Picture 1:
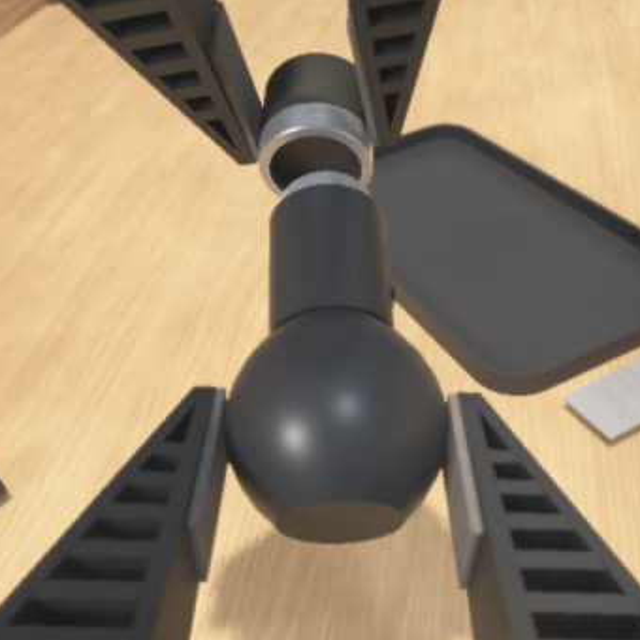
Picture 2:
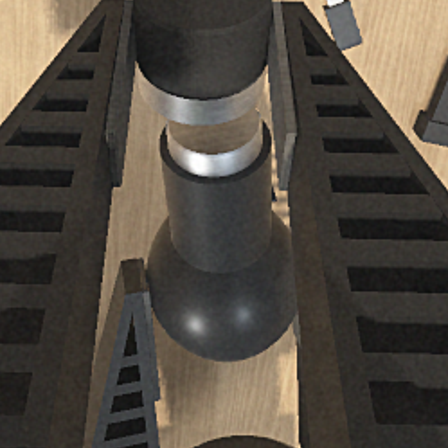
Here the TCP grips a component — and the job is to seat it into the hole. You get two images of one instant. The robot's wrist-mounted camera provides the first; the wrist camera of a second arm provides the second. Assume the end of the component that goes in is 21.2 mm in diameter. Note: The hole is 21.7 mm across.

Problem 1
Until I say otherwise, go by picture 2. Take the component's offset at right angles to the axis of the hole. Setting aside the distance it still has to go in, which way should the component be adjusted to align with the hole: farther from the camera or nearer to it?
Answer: Farther

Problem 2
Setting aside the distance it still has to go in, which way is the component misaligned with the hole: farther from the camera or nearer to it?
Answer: Nearer

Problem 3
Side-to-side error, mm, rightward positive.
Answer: 2.8 mm

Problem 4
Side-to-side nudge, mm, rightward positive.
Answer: -2.8 mm

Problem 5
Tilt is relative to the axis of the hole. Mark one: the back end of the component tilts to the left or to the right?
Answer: right

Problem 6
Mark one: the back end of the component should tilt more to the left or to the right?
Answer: left

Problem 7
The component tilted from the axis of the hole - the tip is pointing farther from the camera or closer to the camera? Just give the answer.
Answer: Farther
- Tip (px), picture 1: (325, 205)
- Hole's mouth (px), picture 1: (315, 170)
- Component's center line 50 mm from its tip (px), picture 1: (334, 399)
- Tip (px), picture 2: (213, 120)
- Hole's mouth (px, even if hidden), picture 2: (201, 79)
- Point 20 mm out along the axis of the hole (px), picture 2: (200, 142)
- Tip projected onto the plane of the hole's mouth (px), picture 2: (214, 82)
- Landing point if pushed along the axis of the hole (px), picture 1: (326, 166)
